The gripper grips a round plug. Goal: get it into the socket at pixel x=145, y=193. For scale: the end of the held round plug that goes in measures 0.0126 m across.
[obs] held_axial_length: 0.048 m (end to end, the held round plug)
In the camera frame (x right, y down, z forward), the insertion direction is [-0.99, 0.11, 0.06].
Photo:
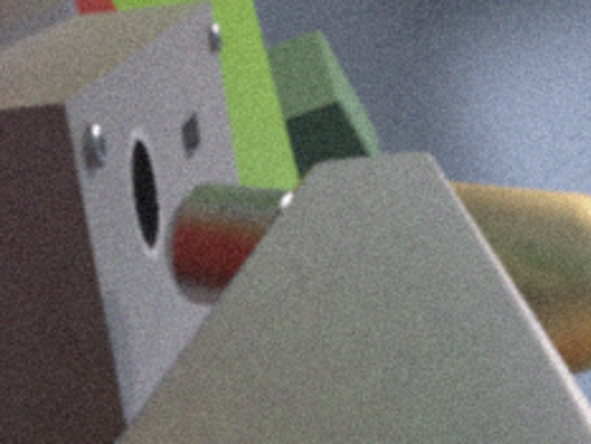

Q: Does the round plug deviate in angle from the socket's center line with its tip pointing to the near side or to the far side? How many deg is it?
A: far side, 17.3 deg
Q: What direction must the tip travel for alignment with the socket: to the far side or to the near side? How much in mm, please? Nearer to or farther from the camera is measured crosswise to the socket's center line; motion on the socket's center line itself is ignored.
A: far side, 15 mm
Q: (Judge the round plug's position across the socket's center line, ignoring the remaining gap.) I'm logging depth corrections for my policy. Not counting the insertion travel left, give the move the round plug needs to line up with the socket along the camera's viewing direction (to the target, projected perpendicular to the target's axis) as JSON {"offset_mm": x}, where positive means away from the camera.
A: {"offset_mm": 15}
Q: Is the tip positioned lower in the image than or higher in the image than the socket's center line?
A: lower
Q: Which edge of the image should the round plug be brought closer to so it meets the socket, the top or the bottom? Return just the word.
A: top
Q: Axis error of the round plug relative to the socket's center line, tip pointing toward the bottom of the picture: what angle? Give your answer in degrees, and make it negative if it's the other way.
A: -11.1
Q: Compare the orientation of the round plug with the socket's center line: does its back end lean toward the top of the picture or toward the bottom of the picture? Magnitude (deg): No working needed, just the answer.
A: down, 11.1 deg
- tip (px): [186, 241]
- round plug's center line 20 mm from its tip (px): [366, 262]
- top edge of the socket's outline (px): [138, 138]
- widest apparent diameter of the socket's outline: 112 px
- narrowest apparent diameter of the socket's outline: 26 px
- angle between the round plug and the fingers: 69.8 deg
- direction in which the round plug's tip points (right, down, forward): [-0.94, -0.11, 0.33]
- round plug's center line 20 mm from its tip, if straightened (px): [377, 220]
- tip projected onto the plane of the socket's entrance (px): [118, 248]
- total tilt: 20.4 deg
